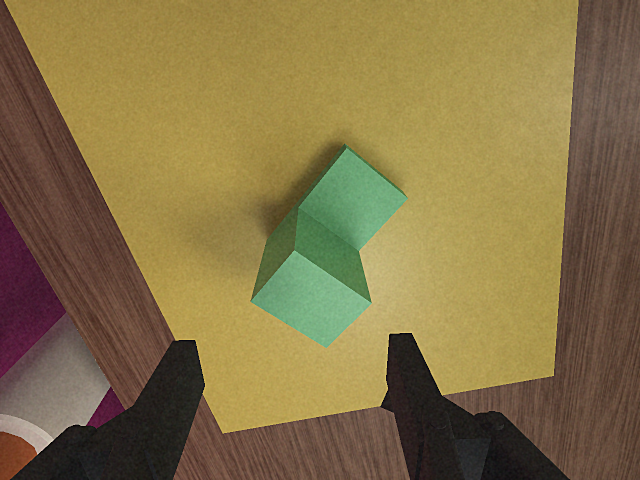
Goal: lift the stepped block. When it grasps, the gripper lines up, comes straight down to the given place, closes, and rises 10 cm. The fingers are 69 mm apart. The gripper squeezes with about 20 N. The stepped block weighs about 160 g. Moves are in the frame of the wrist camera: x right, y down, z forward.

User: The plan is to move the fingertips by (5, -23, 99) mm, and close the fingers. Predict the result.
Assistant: It's held firmly, and lifts cleanly.

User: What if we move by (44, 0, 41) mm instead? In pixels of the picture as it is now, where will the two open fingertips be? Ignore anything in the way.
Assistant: (320, 334) and (463, 330)

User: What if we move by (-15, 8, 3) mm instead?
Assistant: (161, 381) and (345, 375)
